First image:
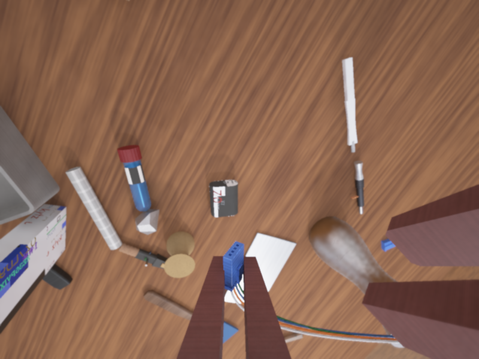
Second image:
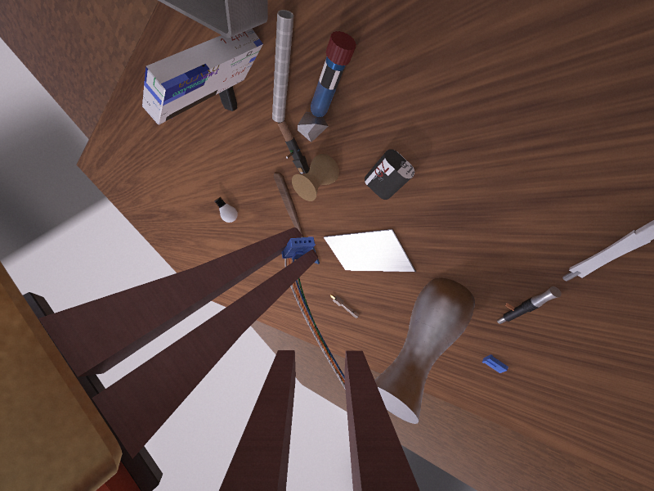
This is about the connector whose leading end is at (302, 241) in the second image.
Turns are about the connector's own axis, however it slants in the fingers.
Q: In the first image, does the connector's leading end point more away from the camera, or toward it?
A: Toward

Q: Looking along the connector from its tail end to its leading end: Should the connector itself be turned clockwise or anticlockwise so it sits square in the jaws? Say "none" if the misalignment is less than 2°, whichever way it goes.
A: Clockwise
